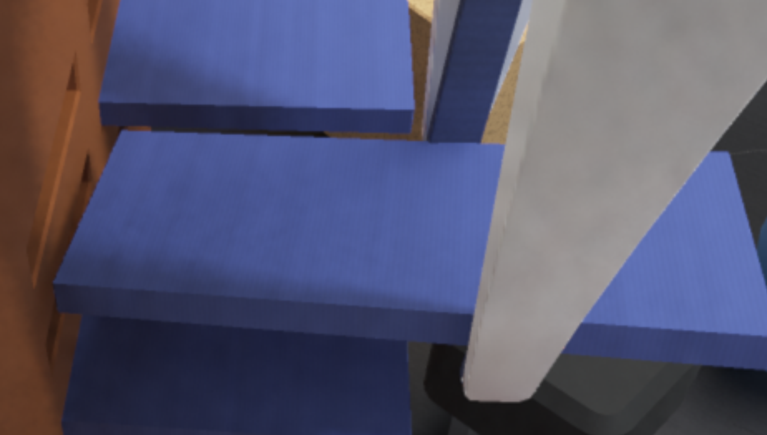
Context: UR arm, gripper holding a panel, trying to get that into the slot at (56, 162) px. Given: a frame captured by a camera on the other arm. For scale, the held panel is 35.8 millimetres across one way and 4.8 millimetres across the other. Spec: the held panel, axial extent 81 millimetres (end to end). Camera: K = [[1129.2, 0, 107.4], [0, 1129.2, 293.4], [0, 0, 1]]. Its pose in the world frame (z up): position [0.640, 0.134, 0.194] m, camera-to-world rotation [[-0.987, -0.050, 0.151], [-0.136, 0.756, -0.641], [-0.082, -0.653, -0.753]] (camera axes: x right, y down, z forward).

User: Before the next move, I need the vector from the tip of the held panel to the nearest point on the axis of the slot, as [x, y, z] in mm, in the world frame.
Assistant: [0.0, 0.2, 9.8]

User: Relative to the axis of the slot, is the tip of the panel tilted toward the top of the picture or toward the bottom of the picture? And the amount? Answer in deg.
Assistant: 1° up

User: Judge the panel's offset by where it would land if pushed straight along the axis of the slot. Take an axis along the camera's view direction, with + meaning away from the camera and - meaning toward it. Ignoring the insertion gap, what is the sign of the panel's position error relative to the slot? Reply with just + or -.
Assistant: +

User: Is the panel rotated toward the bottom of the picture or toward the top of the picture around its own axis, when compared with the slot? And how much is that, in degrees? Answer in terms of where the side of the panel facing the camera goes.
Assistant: 9° up

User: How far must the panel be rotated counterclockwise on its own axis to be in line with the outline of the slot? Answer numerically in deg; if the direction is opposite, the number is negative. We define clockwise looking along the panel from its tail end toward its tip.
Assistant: 9

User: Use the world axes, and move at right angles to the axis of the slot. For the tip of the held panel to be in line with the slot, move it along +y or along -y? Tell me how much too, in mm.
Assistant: 0 mm

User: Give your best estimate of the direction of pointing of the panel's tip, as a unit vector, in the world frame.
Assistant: [0.99, -0.09, -0.07]

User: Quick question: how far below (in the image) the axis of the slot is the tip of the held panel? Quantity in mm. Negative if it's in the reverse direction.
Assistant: 7

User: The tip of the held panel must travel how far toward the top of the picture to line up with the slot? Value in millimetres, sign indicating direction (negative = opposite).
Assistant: 7

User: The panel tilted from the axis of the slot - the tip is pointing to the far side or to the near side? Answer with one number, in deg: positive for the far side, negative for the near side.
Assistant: 7

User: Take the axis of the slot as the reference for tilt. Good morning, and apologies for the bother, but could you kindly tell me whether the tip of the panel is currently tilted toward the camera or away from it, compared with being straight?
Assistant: Away

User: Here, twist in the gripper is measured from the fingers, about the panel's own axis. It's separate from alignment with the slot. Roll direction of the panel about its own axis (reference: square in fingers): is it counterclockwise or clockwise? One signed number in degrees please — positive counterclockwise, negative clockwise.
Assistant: -10

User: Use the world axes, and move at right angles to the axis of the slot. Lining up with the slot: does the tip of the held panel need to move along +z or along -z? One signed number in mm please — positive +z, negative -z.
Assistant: 10

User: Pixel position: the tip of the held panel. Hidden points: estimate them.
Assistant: [91, 214]

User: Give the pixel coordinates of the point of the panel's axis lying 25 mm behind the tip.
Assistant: [272, 225]

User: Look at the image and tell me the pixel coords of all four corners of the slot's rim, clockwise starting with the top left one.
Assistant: [75, 55], [80, 90], [34, 284], [27, 249]

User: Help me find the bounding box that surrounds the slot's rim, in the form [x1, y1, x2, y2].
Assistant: [27, 55, 80, 284]

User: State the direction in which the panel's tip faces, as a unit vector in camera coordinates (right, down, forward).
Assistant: [-0.96, -0.07, 0.26]

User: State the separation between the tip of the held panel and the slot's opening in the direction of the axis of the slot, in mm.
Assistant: 4

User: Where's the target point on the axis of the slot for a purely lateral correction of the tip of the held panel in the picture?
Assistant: [83, 163]

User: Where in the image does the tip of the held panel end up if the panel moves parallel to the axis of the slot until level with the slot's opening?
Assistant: [64, 213]

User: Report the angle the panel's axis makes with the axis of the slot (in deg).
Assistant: 7
